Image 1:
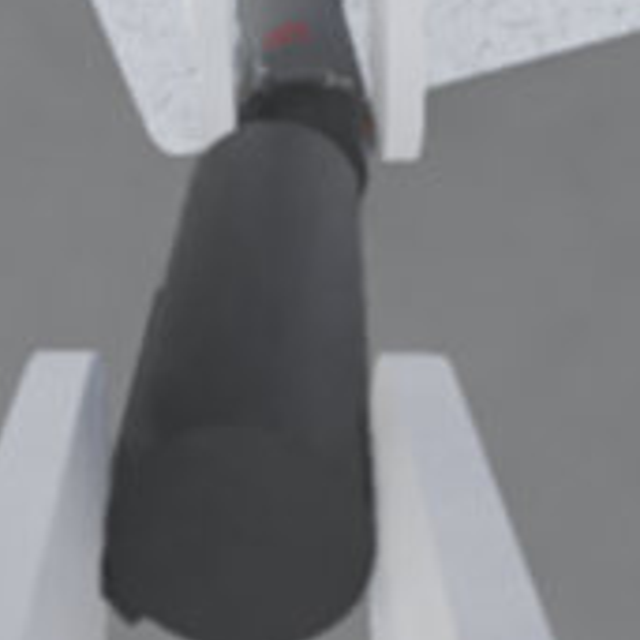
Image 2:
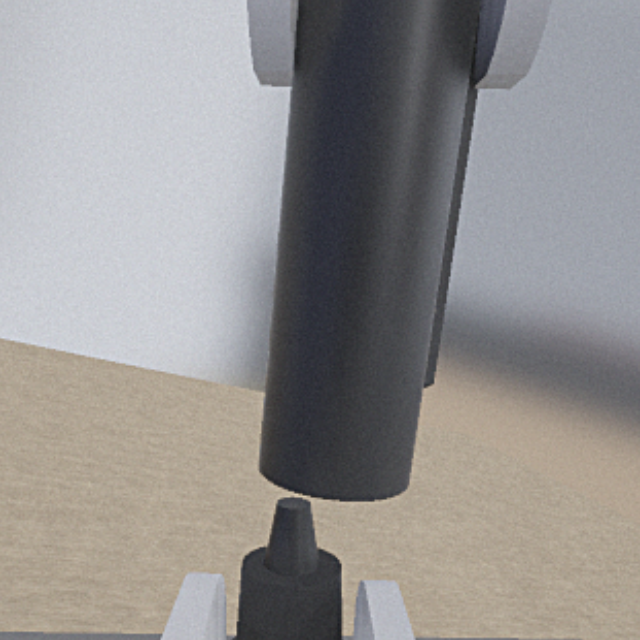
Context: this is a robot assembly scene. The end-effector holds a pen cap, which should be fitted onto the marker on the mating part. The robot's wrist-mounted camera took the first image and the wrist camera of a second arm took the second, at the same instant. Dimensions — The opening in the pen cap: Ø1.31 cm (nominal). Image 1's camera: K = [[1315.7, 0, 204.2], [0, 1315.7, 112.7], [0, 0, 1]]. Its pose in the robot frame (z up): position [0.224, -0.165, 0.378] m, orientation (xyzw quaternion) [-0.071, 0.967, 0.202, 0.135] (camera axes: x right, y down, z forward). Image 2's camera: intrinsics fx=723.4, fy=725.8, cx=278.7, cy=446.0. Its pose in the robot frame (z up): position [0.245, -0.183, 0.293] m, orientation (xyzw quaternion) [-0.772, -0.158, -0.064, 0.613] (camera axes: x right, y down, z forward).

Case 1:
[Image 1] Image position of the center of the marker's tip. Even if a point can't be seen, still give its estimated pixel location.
(315, 207)

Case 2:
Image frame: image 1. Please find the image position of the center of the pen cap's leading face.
(273, 200)

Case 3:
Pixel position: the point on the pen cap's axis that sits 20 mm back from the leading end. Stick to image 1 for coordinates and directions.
(262, 307)

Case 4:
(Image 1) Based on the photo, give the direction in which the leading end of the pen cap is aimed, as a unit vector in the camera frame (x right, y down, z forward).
[0.09, -0.35, 0.93]

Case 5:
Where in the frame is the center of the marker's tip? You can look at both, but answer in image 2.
(293, 502)

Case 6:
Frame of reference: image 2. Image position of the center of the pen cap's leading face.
(332, 475)

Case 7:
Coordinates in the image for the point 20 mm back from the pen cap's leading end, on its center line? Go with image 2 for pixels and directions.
(355, 281)

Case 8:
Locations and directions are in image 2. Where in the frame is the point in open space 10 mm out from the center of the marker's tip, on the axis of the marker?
(296, 414)

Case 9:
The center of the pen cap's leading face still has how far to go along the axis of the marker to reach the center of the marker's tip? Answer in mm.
4.1 mm

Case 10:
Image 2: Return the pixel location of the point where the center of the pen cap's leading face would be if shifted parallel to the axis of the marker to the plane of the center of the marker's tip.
(331, 512)

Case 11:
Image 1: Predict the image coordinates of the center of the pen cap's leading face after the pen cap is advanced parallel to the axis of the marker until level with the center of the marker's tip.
(272, 183)

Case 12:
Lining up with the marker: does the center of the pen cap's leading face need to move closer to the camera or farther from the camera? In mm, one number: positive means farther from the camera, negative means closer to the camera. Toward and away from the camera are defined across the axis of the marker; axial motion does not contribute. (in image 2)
2.5

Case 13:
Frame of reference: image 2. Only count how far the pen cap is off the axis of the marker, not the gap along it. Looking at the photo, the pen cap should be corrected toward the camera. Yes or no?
No

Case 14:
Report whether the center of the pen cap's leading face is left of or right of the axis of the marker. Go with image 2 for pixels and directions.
right

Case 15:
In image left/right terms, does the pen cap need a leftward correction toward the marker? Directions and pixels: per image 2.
Yes

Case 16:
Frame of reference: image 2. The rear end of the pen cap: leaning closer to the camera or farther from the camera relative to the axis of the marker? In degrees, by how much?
0.3 degrees farther

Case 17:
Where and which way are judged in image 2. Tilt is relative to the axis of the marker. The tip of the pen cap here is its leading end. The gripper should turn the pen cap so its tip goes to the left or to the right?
So the tip goes to the right.

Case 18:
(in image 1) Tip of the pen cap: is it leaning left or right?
Right.

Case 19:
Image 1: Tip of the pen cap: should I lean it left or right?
Left.
